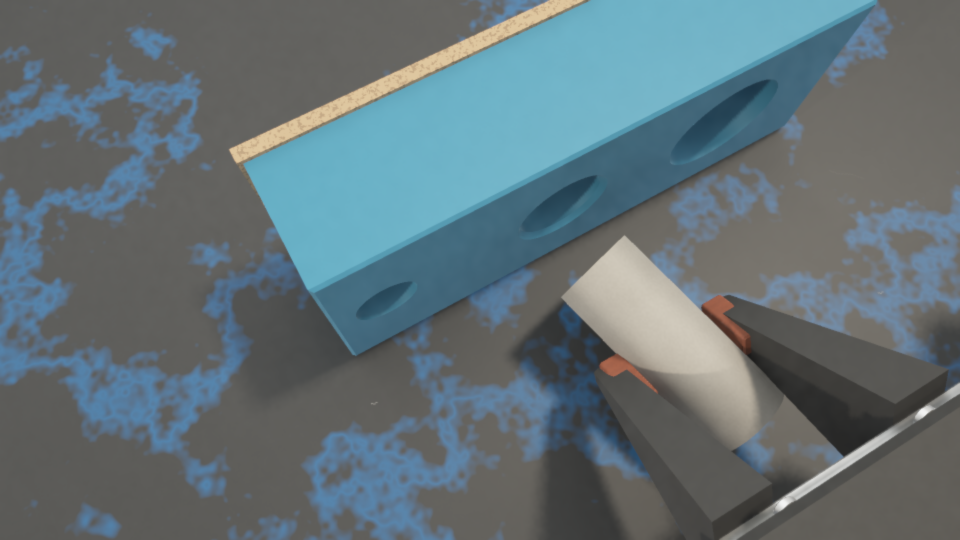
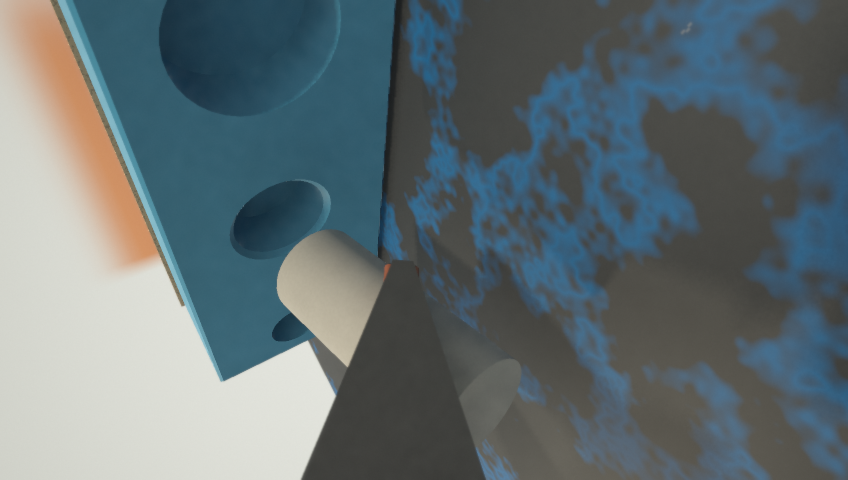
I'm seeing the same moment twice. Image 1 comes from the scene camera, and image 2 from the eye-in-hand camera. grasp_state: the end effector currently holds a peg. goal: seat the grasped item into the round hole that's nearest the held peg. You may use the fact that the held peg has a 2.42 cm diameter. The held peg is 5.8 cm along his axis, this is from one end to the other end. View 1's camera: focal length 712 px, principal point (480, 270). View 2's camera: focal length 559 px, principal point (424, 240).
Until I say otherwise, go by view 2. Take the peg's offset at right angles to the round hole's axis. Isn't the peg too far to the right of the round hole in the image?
Yes
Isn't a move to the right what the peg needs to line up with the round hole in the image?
No
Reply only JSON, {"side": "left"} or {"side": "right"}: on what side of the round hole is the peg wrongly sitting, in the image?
{"side": "right"}
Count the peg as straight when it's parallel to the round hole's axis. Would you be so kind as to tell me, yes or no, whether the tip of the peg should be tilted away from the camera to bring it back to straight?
No
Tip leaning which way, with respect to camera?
Away from the camera.
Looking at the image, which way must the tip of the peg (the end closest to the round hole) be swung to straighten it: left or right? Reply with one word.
right
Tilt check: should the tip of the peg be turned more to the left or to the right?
right
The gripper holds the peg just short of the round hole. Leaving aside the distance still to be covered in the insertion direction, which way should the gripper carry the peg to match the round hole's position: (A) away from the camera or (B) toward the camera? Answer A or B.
B
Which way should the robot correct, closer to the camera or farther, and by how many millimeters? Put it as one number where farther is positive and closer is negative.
-2.1 mm
